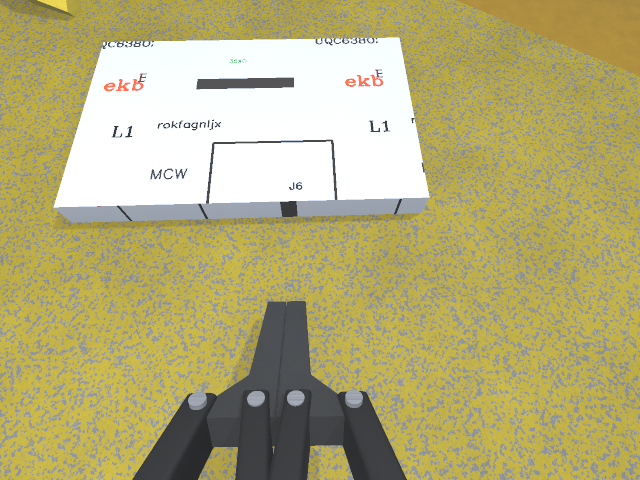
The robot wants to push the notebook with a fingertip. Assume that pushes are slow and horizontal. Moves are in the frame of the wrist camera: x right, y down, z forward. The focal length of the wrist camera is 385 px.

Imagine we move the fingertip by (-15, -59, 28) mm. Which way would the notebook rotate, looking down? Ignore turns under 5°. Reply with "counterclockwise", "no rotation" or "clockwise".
no rotation

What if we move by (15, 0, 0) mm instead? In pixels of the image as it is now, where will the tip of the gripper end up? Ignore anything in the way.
(328, 314)

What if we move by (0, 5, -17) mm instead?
(282, 339)

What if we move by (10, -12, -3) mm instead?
(314, 282)

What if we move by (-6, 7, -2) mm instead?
(270, 335)
